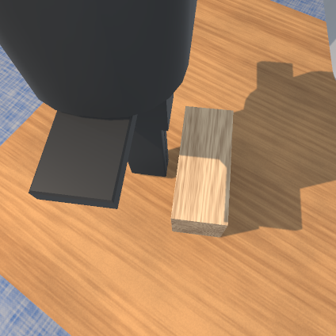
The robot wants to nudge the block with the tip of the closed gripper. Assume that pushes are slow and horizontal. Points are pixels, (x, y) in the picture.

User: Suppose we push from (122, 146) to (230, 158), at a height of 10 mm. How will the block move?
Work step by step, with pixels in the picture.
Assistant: In the picture, it goes mostly right.
The center of mass is at (202, 171). Projected to the push's height, it's at (201, 175).
The push's line passes above the center of mass.
Pushing right, above the center of mass, turns it clockwise.
Answer: It slides, and turns clockwise by about 55° (seen from above).
